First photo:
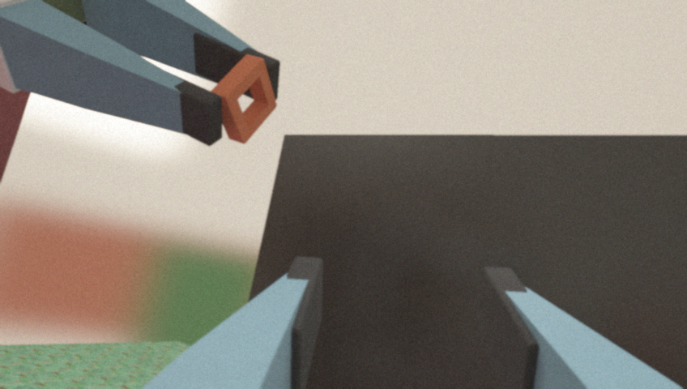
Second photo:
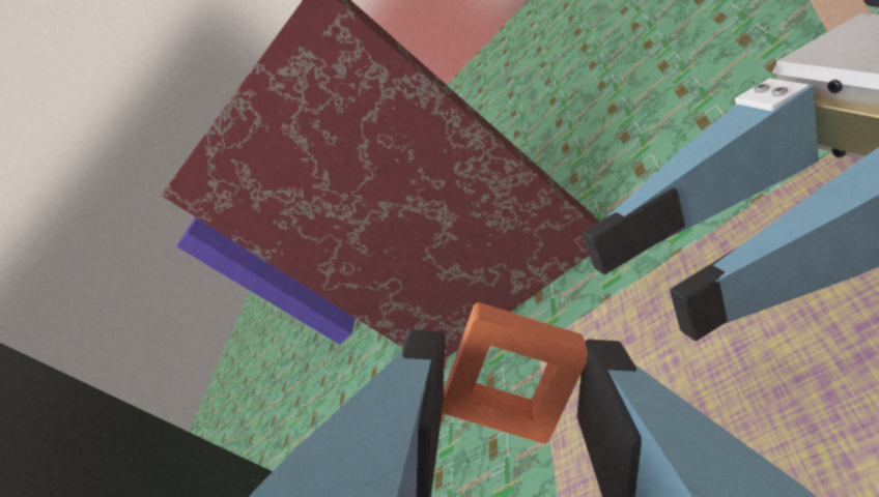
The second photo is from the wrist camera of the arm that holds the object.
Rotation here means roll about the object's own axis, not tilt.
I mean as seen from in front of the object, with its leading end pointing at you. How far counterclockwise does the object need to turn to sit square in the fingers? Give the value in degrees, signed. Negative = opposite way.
-15
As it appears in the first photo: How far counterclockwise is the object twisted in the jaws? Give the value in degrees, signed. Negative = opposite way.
15
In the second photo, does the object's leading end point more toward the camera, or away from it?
away
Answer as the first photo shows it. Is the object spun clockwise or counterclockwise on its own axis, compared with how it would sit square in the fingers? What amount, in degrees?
counterclockwise, 15 degrees
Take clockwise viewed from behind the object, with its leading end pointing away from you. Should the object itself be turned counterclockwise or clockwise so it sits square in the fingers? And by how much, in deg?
counterclockwise, 15 degrees
